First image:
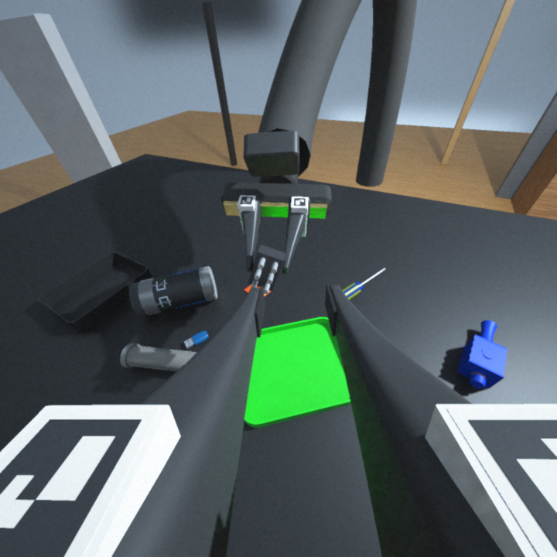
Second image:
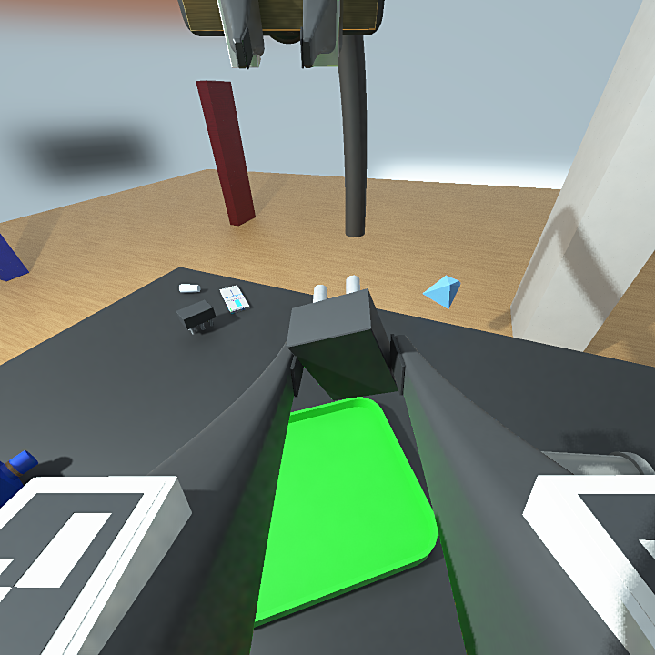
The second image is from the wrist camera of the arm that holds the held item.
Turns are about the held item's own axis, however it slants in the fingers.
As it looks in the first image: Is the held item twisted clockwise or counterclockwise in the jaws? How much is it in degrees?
Clockwise, 18.2°
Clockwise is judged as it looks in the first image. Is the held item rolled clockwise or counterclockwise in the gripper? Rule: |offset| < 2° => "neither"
Clockwise
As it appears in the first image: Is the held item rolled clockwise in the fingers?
Yes
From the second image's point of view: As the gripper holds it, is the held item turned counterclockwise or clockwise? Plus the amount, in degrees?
Counterclockwise, 18.2°
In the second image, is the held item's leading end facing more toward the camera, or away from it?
Away
